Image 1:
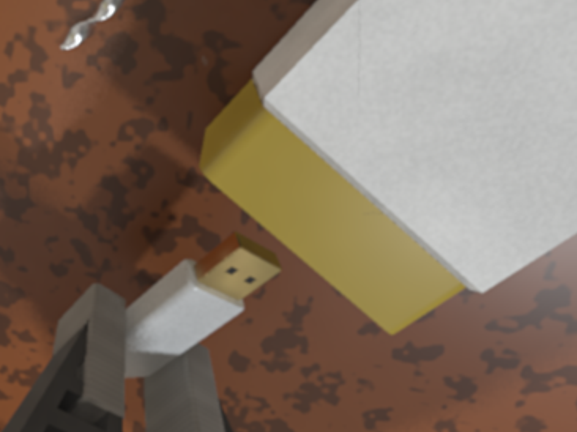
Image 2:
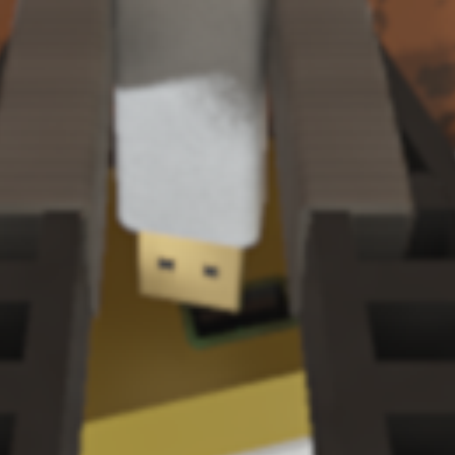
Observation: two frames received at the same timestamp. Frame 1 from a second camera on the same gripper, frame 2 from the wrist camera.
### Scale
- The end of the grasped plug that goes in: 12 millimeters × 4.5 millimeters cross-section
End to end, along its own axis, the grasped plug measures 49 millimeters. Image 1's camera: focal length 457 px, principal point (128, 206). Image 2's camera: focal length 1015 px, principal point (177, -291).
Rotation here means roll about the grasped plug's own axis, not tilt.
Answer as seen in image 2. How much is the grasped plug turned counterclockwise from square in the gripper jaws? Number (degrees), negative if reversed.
-11
